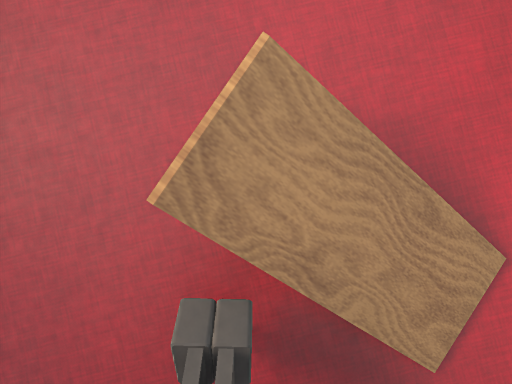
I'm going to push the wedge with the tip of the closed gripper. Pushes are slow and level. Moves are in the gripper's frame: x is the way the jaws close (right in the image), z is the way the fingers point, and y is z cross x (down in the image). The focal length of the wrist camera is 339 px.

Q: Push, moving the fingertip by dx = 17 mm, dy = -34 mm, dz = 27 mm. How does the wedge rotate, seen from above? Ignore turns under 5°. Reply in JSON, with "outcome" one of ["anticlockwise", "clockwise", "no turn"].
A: {"outcome": "clockwise"}

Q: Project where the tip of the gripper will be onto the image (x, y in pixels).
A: (276, 184)

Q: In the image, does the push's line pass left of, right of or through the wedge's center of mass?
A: Left of it
